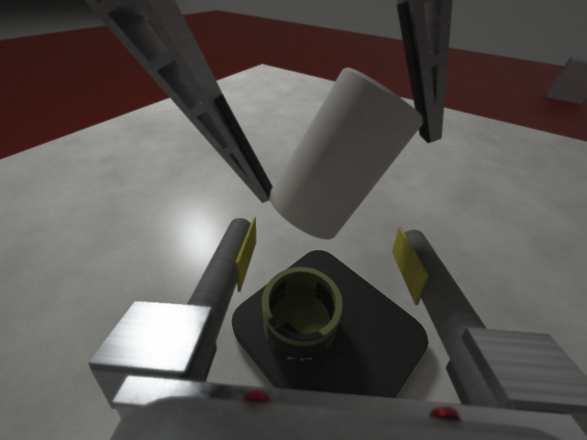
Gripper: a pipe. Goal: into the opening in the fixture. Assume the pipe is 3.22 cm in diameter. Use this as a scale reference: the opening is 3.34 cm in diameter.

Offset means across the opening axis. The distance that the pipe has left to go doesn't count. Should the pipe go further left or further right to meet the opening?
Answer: right
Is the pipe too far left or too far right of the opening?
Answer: left
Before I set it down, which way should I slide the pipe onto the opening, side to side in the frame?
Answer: Right
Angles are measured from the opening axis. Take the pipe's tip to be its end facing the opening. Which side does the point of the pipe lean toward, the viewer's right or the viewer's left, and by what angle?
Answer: The viewer's left, 27°
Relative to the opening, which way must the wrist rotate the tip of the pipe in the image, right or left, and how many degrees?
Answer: Right, 27 degrees
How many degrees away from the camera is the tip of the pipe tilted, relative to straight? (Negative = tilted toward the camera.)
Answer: -19°
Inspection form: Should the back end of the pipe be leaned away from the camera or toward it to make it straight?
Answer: The back end should be leaned 19° toward the camera.
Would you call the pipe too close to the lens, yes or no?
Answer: No
